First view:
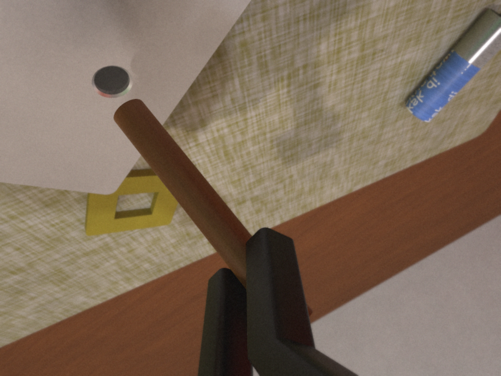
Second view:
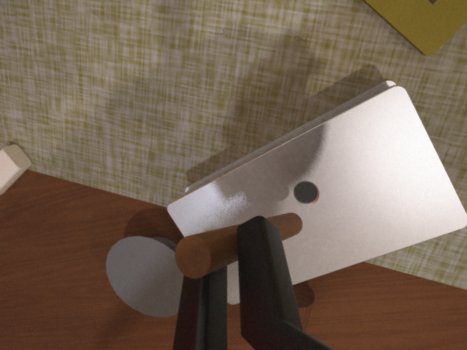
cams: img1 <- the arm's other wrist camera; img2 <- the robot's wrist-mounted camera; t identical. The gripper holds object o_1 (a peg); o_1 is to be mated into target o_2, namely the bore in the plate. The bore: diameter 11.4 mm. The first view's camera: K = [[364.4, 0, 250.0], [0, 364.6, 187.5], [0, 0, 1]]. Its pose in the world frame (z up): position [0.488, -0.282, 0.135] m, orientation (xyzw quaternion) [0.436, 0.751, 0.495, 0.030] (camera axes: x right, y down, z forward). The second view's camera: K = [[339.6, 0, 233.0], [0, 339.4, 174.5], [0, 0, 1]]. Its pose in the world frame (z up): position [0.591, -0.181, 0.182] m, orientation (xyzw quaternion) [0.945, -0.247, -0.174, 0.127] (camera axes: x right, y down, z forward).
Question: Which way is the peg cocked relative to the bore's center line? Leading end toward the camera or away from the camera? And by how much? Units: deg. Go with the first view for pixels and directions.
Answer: 15° toward

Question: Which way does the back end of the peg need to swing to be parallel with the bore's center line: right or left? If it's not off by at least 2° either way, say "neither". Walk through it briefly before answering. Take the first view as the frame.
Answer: Leading end at [128, 111]
50 mm back along its center line: [236, 246]
If it were straight, that would be at [178, 262]
The difference has a component of 65.0 px right
At about 4.17 px/mm, that's 65.0 / 4.17 = 15.6 mm
Its back end leans asin(15.6 / 50) = 18° that way, so its leading end points left
=> Left

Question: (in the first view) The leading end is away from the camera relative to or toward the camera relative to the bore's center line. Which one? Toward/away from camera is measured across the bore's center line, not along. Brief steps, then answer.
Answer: The first view: leading end at [128, 111], bore at [112, 82]
The second view: leading end at [291, 224], bore at [305, 193]
Let g be the gap along the axis, d the offset away from the first view's camera, and s the offset to the right in the first view
s ≈ 2.0 mm
In the first view it looks 8.7 mm out along the axis: 0.61 g + 0.79 d - 0.01 s = 8.7
In the second view it looks 13.9 mm out along the axis: 0.38 g - 0.9 d - 0.2 s = 13.9
Solving: g = 22.5 mm, d = -6.4 mm
=> Toward
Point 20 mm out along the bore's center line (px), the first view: [125, 123]
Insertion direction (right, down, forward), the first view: [-0.39, -0.77, 0.51]
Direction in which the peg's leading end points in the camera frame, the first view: [-0.63, -0.75, 0.19]
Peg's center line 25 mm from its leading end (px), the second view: [270, 231]
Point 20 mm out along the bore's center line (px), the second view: [301, 211]
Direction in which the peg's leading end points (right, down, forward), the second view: [0.45, 0.03, 0.89]
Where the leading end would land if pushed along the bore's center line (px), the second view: [296, 202]
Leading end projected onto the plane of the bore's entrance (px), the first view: [113, 65]

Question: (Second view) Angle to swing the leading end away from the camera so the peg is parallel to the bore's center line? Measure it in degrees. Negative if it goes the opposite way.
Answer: -18

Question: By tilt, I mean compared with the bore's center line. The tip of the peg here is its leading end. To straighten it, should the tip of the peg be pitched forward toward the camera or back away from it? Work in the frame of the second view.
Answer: The tip should be pitched forward toward the camera.

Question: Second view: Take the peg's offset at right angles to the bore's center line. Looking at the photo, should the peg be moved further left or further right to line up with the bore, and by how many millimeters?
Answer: Further right, 3.2 mm

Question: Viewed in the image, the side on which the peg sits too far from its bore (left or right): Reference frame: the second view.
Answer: Left
